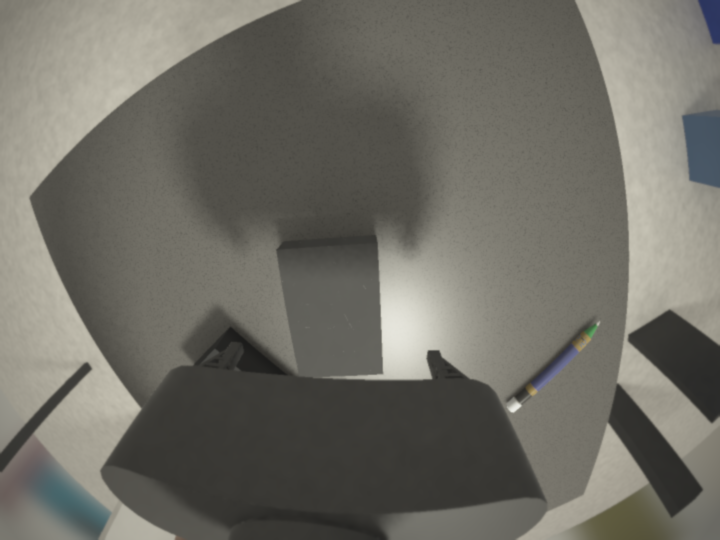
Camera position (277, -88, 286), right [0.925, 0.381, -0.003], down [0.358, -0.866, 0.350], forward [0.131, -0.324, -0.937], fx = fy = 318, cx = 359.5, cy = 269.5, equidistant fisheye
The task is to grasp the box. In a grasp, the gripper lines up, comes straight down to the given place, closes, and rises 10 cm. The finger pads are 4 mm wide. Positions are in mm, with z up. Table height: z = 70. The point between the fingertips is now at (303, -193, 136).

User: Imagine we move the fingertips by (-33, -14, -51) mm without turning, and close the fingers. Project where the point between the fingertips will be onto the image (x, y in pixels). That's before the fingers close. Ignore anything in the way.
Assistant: (289, 311)

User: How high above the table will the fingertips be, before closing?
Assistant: 15 mm

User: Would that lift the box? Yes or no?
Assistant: No

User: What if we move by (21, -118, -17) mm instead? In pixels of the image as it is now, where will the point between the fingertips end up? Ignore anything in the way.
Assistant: (311, 450)

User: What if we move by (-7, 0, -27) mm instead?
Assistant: (326, 325)
